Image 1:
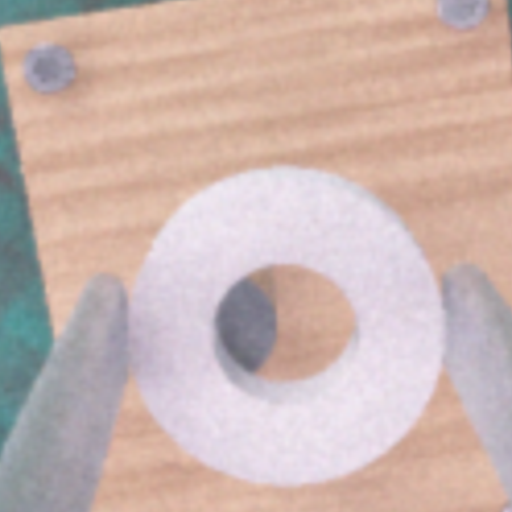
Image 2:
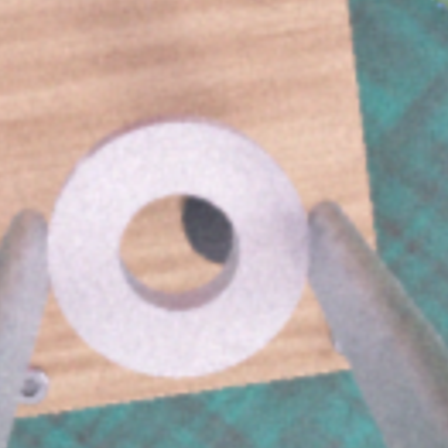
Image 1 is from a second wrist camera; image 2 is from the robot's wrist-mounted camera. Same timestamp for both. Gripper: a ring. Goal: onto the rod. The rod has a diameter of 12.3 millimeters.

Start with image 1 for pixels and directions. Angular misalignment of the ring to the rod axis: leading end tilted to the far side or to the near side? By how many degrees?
0°
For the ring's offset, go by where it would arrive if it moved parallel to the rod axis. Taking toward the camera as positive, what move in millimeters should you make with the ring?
-1.7 mm
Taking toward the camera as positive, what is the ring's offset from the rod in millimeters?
1.7 mm
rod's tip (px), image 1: (218,328)
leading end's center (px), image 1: (285,315)
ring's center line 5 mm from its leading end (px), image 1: (285,329)
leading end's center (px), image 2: (175,236)
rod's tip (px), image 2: (230,218)
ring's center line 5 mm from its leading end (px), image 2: (178,248)
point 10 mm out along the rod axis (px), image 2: (237,241)
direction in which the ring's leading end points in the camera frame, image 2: [-0.04, -0.19, 0.98]
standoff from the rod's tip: 1.7 mm
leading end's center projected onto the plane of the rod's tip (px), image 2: (175,233)
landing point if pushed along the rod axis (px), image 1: (285,311)
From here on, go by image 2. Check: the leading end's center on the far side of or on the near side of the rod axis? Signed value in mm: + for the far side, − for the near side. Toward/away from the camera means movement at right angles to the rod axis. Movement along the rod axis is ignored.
0.4
